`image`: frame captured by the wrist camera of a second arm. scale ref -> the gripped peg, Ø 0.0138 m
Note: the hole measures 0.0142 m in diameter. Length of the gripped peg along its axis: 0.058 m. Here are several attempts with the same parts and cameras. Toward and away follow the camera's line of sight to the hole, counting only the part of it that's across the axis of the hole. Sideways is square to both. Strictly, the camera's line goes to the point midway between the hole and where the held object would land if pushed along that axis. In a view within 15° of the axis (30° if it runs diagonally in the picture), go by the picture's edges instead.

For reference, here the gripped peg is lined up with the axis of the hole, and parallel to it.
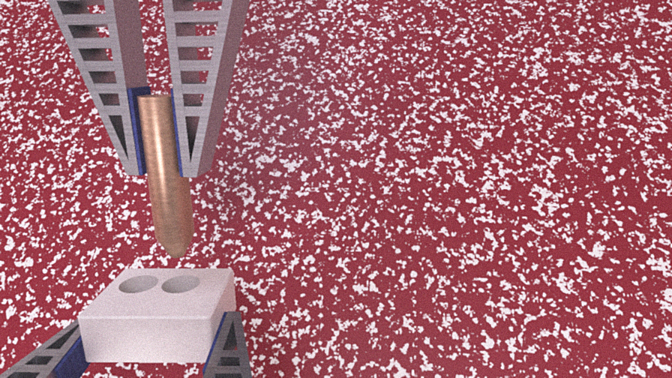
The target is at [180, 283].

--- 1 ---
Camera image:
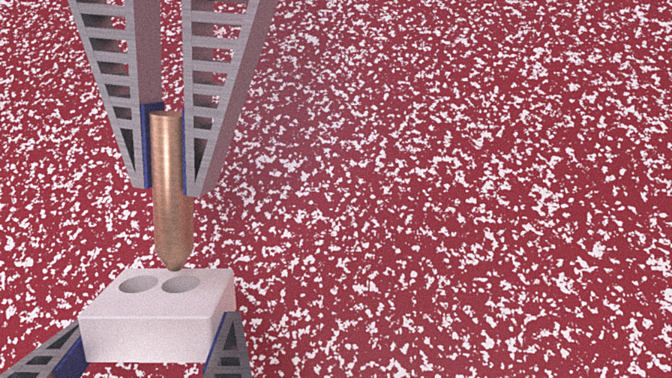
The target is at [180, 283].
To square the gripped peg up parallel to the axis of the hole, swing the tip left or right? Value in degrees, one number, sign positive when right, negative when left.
4.6

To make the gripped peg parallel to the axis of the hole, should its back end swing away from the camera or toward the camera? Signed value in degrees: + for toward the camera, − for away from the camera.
-2.4

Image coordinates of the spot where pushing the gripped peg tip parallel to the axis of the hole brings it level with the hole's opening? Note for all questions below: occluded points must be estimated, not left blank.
[176, 283]

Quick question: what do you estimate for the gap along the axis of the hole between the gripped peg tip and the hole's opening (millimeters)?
6.3 mm

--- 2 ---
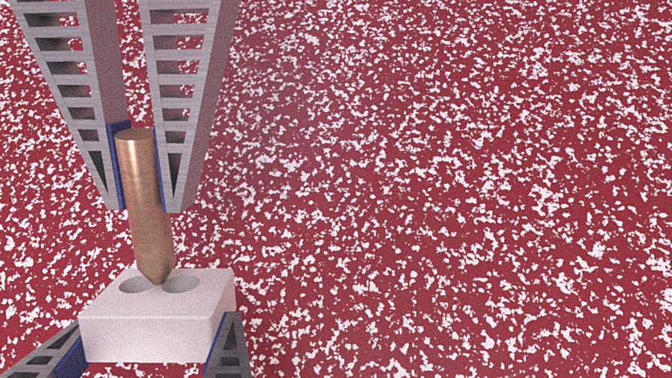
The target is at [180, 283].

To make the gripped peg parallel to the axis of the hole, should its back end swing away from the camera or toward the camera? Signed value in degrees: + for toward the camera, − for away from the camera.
-8.3

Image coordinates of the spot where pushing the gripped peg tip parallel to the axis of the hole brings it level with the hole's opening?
[159, 284]

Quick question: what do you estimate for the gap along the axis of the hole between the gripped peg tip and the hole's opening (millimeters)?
1.2 mm
